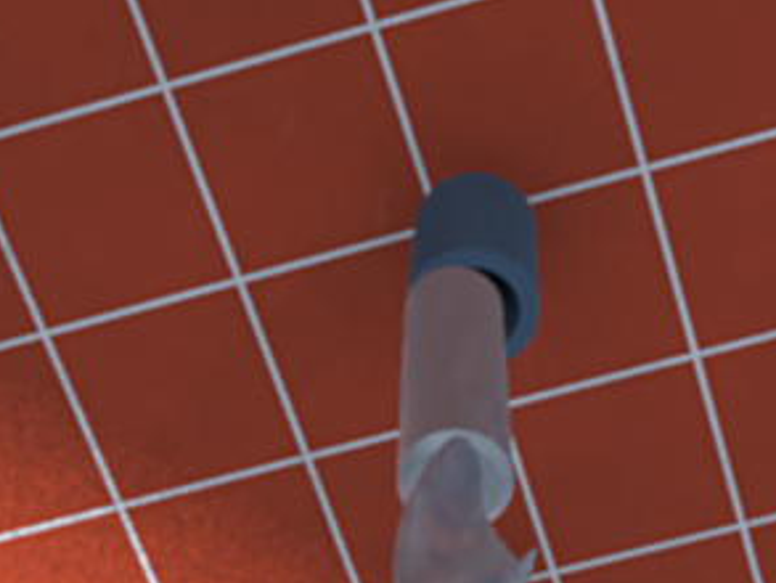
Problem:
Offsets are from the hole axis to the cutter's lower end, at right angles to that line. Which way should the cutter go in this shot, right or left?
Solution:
It should go right.
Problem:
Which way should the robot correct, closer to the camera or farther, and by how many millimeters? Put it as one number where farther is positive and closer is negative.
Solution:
+5.6 mm
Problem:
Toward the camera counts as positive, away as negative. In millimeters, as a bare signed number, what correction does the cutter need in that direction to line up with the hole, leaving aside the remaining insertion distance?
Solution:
-5.6
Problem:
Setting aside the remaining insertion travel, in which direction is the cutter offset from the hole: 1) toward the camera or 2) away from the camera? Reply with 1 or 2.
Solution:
1
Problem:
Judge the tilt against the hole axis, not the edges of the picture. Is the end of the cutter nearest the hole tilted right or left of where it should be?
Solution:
left
